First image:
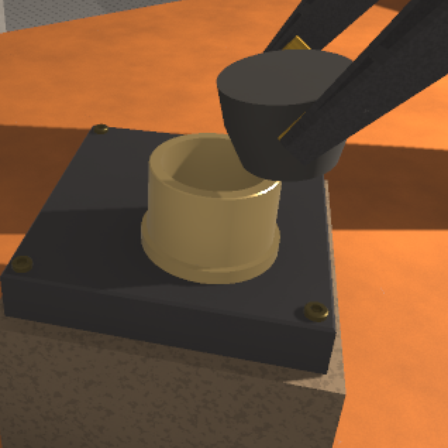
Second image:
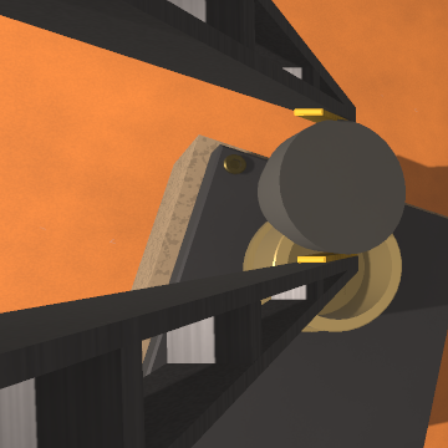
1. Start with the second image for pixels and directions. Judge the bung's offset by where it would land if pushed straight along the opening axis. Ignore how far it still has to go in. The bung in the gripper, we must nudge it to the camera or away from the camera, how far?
Away from the camera, 11.7 mm.
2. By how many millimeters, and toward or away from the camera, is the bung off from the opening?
11.7 mm toward the camera.
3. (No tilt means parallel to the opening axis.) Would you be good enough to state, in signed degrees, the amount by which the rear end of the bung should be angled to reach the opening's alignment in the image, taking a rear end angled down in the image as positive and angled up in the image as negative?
-2°
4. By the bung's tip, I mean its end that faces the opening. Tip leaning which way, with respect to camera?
Toward the camera.
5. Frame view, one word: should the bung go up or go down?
down
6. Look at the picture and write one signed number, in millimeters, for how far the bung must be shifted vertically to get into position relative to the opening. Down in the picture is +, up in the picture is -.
+23.4 mm
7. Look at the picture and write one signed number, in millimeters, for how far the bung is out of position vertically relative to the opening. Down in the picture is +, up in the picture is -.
-23.4 mm
